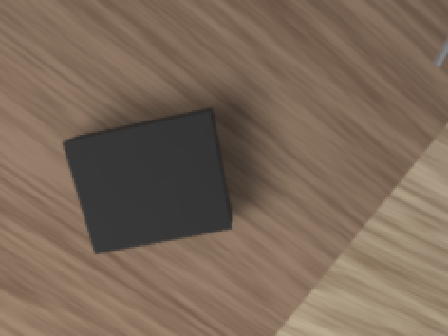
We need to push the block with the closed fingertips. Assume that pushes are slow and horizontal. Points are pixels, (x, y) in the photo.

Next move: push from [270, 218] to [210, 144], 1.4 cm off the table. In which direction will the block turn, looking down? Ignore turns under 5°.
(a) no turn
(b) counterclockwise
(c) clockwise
b
